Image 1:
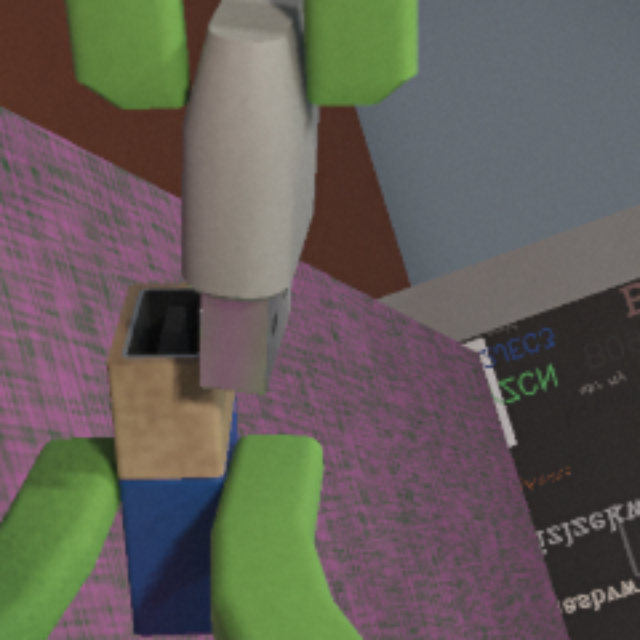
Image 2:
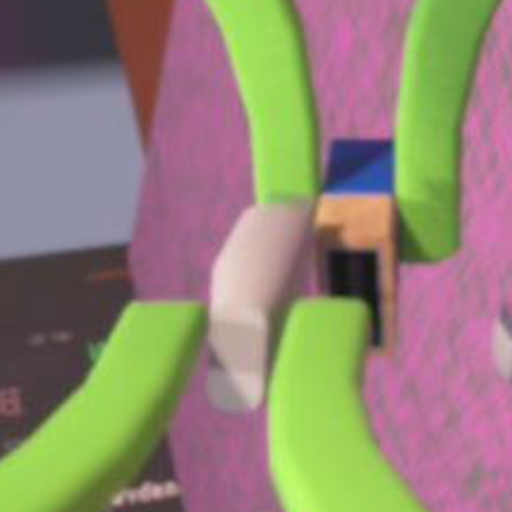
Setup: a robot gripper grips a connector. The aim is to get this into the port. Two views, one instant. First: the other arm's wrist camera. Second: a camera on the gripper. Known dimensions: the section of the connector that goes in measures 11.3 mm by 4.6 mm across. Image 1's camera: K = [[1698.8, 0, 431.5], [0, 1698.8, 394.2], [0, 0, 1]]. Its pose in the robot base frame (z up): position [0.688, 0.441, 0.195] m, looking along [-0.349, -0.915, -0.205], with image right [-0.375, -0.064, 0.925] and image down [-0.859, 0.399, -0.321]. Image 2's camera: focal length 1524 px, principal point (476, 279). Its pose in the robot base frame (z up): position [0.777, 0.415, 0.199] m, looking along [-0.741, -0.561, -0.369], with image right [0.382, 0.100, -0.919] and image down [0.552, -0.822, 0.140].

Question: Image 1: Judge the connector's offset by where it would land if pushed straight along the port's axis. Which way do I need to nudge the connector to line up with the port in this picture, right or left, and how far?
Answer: Left, 5.4 mm

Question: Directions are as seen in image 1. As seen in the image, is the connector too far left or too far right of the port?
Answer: Too far right

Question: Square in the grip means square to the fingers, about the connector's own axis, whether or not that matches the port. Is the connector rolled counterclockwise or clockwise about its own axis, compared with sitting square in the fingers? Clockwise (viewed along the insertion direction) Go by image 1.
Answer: clockwise

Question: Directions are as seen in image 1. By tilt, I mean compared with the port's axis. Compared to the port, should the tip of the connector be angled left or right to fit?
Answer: Right.

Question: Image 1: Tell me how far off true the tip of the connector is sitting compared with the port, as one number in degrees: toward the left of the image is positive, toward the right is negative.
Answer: 4°

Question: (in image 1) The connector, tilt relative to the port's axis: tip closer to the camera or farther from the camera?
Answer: farther

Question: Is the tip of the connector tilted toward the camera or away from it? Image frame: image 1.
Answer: away

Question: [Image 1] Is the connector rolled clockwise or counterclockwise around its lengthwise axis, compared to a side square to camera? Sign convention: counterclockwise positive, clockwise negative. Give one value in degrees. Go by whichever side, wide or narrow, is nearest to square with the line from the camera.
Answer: -9

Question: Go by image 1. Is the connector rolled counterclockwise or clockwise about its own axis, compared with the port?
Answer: clockwise

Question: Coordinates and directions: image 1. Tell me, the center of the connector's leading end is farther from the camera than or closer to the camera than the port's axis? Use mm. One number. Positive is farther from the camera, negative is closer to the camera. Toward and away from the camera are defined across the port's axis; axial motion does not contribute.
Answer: -7.9

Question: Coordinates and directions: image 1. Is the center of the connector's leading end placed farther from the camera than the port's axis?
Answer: no
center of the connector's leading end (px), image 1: (246, 350)
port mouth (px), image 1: (170, 321)
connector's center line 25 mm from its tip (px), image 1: (256, 17)
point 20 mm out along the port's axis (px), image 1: (149, 62)
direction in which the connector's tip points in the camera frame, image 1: [-0.09, 0.83, 0.55]
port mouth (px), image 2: (355, 299)
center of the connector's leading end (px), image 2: (290, 244)
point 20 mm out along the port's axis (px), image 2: (343, 411)
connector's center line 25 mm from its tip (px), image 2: (238, 355)
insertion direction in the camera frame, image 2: [-0.01, -0.51, 0.86]
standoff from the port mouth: 0.9 mm
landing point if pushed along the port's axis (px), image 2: (291, 239)
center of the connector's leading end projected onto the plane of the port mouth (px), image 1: (247, 361)

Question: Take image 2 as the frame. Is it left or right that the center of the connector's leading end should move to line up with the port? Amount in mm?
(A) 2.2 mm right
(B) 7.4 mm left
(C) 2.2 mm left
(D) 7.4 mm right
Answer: D

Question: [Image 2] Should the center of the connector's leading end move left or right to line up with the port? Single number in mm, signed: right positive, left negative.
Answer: 7.4

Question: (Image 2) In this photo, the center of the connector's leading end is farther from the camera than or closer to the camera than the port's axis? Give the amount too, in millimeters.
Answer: closer, 6.1 mm

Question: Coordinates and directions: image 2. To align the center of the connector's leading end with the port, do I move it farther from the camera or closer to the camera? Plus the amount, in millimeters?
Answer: farther, 6.1 mm
